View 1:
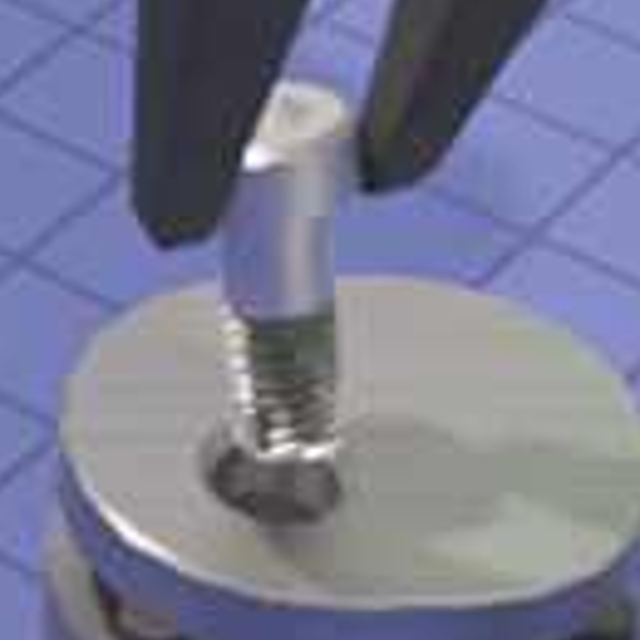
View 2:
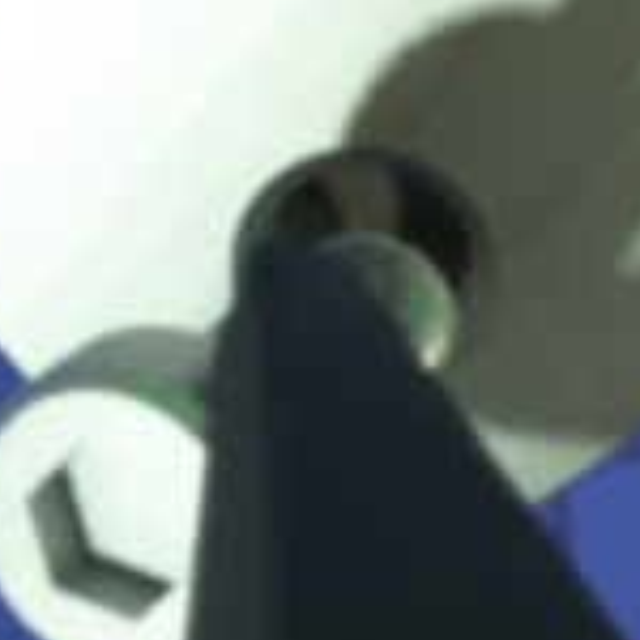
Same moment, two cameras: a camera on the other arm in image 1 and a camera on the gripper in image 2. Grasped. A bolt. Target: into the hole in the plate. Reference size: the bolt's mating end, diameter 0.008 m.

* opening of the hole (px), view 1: (278, 469)
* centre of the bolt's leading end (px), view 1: (291, 436)
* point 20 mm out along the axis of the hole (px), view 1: (311, 251)
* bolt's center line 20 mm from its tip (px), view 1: (268, 182)
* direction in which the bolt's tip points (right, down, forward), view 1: [0.17, 0.90, 0.40]
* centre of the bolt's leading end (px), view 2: (374, 318)
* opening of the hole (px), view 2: (362, 273)
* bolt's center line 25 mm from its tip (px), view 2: (110, 532)
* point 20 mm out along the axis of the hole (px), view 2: (301, 466)
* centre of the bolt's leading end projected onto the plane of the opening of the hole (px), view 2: (384, 284)
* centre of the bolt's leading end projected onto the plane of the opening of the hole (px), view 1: (284, 478)

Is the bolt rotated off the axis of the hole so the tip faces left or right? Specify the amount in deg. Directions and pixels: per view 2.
right, 16°

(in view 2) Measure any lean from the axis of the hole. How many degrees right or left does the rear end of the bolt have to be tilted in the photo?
16° right.

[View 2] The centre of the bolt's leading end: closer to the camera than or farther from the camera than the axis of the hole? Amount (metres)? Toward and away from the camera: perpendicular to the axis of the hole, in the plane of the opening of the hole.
farther, 0.0002 m

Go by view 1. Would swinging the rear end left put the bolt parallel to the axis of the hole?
no

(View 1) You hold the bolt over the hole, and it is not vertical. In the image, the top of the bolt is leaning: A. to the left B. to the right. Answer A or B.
A
